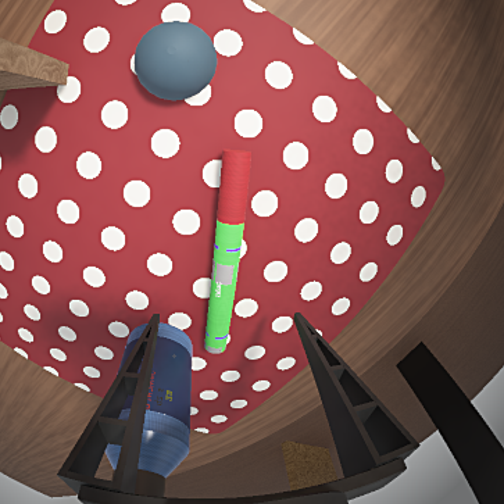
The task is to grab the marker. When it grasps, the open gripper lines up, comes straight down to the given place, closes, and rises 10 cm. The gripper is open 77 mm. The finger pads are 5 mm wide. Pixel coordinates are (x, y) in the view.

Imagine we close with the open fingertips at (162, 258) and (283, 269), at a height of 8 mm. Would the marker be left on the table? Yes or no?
No
